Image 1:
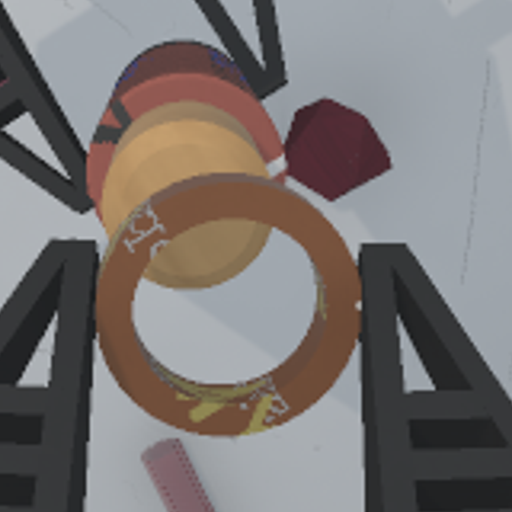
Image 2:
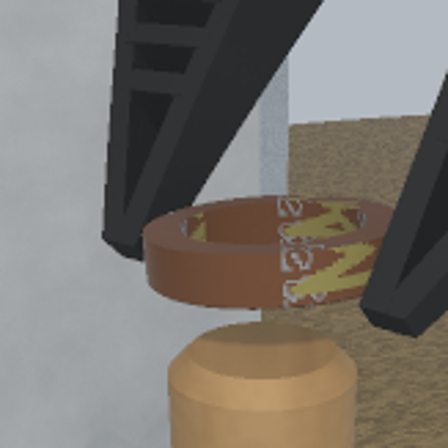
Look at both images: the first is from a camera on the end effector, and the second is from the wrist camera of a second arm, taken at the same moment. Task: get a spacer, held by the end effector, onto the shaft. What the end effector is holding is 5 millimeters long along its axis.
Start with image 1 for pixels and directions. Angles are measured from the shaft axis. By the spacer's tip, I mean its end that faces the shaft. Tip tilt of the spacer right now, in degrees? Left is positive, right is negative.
+4°
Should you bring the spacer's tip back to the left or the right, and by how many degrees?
The right, 4°
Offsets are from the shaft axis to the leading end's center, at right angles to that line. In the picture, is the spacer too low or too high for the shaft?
It's too low in the picture.
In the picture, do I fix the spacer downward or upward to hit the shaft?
Fix it upward in the picture.
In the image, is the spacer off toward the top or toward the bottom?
Bottom
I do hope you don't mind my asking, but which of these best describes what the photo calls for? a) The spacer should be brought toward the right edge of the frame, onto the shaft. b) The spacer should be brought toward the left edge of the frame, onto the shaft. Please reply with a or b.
b
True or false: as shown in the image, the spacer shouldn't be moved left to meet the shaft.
False
